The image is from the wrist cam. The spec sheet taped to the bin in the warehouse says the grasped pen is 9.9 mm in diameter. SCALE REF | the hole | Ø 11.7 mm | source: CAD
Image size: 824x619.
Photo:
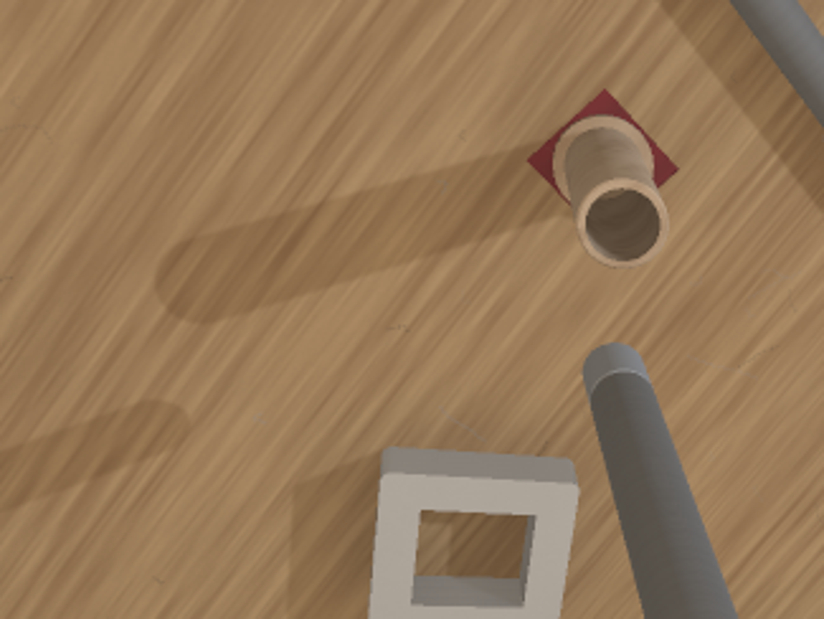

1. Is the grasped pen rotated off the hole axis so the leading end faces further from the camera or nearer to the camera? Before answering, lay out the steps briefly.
Leading end at [612, 369]
50 mm back along its center line: [659, 518]
If it were straight, that would be at [643, 508]
The difference has a component of 13.6 px further from the camera
At about 6.96 px/mm, that's 13.6 / 6.96 = 2.0 mm
Its back end leans asin(2.0 / 50) = 2° that way, so its leading end points nearer to the camera
Answer: nearer
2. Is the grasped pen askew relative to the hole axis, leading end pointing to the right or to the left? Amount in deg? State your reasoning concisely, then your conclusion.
Leading end at [612, 369]
50 mm back along its center line: [659, 518]
If it were straight, that would be at [643, 508]
The difference has a component of 13.5 px to the right
At about 7.95 px/mm, that's 13.5 / 7.95 = 1.7 mm
Its back end leans asin(1.7 / 50) = 2° that way, so its leading end points to the left
Answer: left, 2°
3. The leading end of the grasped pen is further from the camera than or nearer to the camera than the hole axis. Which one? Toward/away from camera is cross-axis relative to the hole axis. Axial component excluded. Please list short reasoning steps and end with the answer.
Leading end at [612, 369], hole at [623, 225]
Gap along the axis ≈ 2.7 mm
Pushed straight in, it lands at [611, 363]
Its miss has a component of 131.4 px further from the camera
Scale that way ≈ 6.0 px/mm
Offset = 131.4 / 6.0 = 21.9 mm
Answer: further
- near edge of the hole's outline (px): [613, 189]
